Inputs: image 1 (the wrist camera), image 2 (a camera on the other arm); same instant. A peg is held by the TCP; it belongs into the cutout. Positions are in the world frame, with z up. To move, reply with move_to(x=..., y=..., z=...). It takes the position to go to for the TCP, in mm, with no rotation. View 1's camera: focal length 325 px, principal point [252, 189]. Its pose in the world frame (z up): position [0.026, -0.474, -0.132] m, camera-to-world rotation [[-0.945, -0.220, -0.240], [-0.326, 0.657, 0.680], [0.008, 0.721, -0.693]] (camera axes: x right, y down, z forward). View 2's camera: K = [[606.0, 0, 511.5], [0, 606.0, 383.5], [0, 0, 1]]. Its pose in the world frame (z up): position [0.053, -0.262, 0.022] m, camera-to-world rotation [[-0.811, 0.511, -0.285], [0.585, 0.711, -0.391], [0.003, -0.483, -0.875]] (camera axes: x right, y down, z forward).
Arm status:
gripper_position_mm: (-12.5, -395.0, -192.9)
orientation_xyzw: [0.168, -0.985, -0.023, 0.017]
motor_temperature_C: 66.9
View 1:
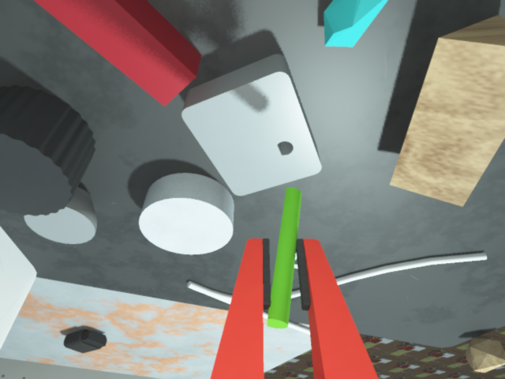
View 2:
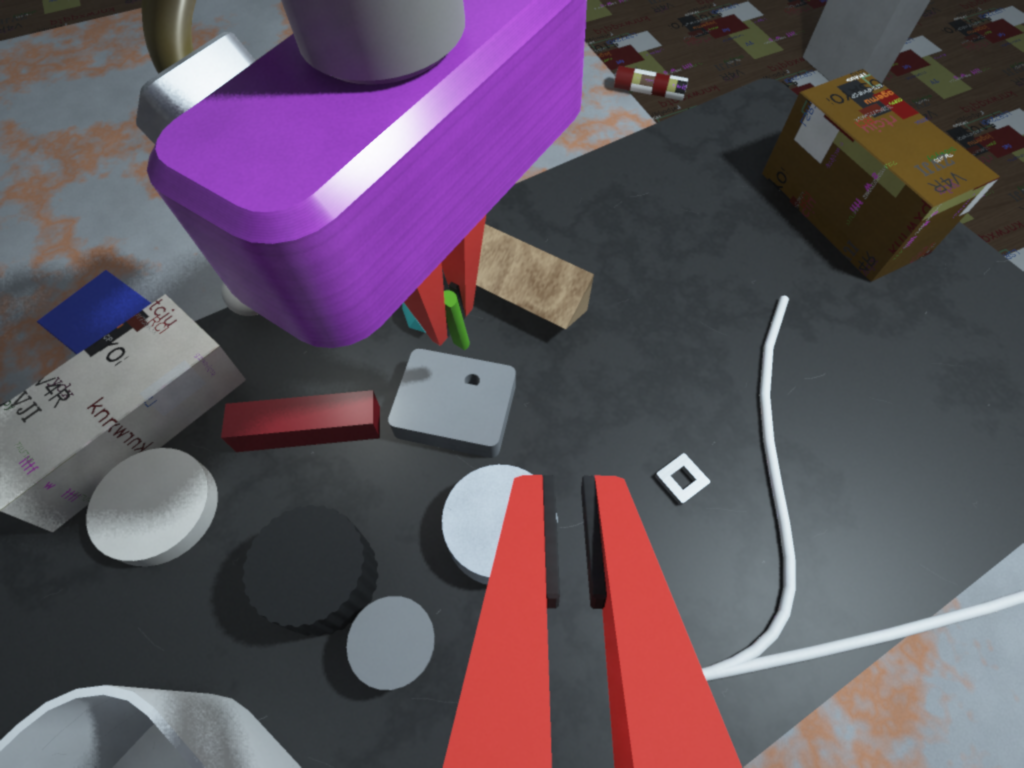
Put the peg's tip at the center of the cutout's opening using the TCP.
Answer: move_to(x=-13.8, y=-391.3, z=-223.8)
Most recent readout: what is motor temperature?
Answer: 66.9 C
